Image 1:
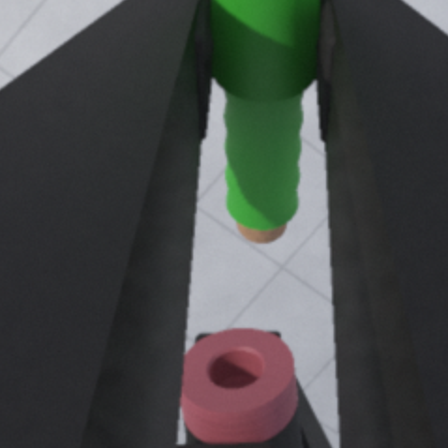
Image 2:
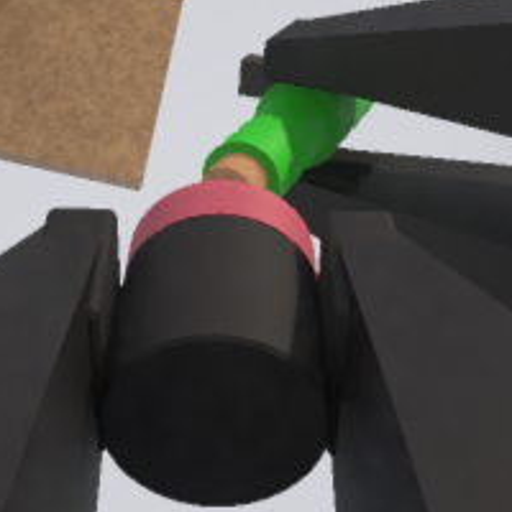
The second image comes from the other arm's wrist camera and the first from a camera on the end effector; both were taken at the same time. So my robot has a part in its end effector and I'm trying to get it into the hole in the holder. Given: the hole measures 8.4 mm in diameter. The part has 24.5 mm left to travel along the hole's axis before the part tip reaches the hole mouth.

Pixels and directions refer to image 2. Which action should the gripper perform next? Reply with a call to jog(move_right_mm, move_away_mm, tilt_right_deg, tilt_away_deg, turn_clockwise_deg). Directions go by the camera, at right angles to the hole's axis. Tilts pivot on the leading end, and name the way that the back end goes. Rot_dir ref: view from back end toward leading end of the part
jog(-0.2, -6.4, -20, -7, 0)
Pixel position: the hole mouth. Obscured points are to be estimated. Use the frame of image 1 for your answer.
[235, 366]
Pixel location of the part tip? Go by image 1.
[261, 224]
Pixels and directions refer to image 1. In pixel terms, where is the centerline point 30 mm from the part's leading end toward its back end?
[264, 63]
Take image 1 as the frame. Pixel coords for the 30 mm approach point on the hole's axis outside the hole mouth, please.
[215, 191]
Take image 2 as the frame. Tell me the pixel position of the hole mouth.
[221, 261]
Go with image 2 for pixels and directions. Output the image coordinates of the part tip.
[226, 195]
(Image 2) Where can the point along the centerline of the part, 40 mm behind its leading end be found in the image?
[317, 105]
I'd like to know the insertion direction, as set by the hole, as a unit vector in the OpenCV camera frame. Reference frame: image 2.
[-0.03, 0.55, -0.84]
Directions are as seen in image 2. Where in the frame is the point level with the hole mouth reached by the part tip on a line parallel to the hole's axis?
[221, 313]
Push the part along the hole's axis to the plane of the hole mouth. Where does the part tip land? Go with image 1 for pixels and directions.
[276, 366]
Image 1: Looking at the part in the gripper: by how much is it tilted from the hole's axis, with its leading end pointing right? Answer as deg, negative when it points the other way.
-4
